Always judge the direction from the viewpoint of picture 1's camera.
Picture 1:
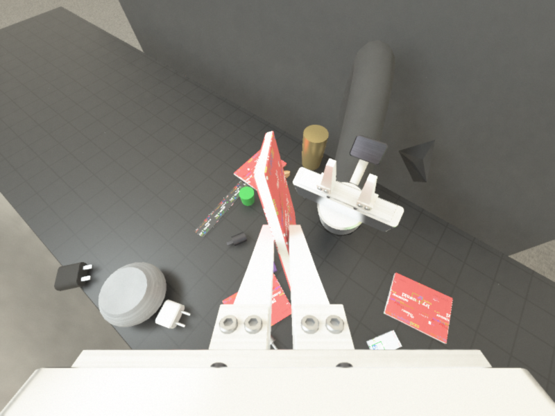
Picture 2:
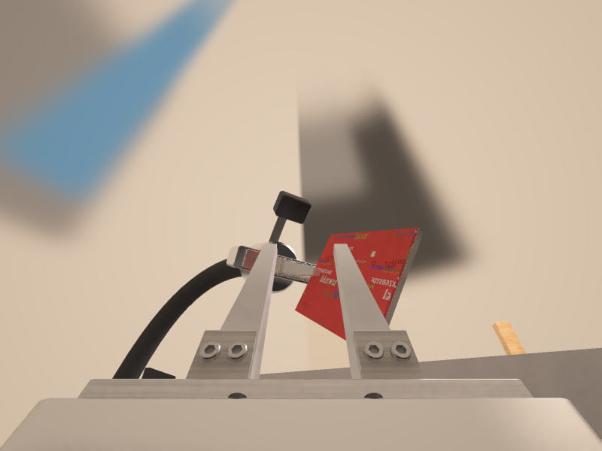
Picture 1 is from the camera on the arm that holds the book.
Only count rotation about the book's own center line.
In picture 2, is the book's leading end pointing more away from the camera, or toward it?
toward
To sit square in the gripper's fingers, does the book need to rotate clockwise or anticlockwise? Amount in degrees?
14° clockwise
